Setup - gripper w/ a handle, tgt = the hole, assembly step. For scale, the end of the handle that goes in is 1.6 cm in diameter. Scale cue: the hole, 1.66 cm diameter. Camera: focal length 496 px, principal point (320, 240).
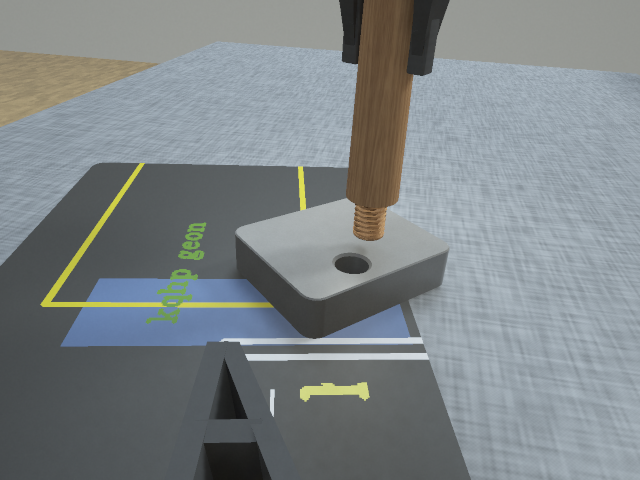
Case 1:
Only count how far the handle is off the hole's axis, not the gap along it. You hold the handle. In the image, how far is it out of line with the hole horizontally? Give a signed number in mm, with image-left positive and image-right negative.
-6.4 mm

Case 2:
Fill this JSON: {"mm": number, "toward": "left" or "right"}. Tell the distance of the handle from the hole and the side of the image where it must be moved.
{"mm": 6.4, "toward": "left"}

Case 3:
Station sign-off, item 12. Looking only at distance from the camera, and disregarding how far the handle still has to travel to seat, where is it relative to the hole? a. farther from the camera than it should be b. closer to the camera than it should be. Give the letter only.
a
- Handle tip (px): (368, 233)
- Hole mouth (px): (352, 263)
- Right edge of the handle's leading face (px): (382, 235)
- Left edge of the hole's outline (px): (334, 261)
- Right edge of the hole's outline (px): (369, 264)
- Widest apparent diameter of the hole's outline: 35 px
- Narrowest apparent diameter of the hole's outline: 18 px
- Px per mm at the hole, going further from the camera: 1.1
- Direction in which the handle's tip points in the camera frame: [-0.05, 0.87, 0.50]

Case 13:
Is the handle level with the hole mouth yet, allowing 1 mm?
No
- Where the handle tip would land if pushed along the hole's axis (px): (366, 247)
